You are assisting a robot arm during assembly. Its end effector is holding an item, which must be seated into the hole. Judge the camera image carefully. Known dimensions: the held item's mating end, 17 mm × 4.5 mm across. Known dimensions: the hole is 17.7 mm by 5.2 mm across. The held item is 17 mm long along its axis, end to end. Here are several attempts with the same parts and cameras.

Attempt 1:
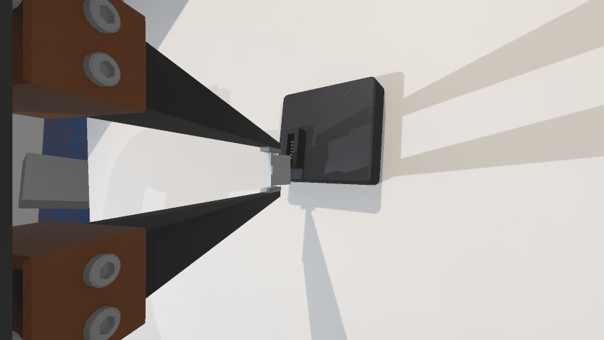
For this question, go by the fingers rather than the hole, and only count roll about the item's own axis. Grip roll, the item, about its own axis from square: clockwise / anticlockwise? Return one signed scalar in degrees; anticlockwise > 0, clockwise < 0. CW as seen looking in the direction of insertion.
0

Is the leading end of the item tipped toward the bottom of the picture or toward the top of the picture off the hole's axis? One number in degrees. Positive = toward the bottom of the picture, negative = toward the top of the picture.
-8

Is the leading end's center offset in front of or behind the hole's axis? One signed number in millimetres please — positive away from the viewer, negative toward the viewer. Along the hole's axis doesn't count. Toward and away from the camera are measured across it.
-4.0

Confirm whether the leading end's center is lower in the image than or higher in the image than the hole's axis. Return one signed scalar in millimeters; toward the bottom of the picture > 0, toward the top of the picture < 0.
13.2

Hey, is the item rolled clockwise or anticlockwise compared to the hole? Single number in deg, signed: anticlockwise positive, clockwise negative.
0
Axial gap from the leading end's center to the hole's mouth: 1.3 mm

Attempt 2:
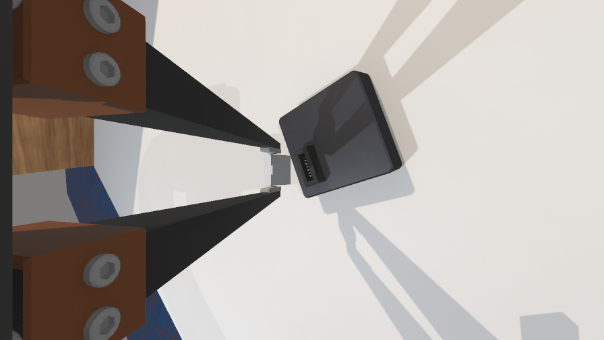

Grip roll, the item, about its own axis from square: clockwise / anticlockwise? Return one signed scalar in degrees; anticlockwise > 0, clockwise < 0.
0

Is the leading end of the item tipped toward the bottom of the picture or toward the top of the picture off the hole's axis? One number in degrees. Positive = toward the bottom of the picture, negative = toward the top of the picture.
9

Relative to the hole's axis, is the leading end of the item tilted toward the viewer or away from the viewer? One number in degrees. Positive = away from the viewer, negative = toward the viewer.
5

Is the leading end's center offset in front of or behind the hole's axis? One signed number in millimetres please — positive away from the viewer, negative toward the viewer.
4.6

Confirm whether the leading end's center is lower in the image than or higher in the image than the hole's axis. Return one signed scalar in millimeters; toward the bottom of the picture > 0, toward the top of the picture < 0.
-0.9

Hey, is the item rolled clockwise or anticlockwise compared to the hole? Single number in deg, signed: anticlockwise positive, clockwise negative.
-17
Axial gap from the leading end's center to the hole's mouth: 11.1 mm

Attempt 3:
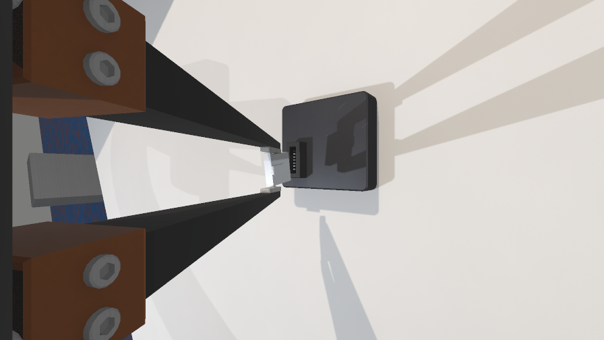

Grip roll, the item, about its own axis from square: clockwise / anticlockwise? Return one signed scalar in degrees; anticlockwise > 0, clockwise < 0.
0

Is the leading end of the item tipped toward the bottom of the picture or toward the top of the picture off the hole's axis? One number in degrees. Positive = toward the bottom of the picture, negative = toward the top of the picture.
-8

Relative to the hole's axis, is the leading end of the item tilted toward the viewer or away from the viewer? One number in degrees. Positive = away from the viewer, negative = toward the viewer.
4

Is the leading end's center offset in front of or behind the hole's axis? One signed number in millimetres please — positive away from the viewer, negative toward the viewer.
-7.4

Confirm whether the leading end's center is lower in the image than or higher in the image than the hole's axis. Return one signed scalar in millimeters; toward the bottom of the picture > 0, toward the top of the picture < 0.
4.1

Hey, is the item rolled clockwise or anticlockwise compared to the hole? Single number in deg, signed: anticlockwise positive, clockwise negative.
0
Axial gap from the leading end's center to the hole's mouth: 14.4 mm

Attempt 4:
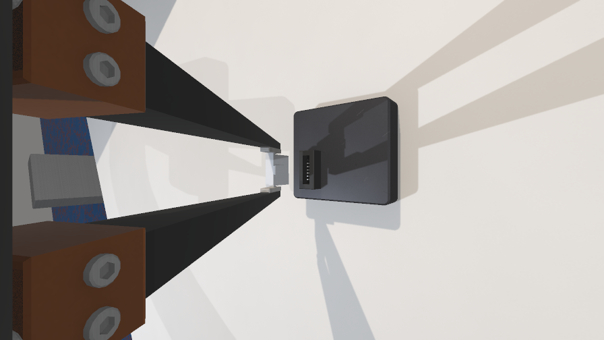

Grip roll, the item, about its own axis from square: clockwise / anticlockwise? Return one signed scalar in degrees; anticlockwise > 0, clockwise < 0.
1

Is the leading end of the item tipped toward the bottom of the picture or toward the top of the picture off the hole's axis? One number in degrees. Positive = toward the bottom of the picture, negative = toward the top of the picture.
0

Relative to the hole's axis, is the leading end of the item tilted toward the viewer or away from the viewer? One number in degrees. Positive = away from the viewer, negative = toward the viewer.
10

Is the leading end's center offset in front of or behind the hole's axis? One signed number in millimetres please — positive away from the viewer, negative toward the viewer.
7.7

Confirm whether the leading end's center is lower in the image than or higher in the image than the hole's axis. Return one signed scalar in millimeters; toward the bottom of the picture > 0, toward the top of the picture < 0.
0.2

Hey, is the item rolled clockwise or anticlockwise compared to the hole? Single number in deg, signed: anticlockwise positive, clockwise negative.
1
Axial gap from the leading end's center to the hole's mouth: 10.3 mm
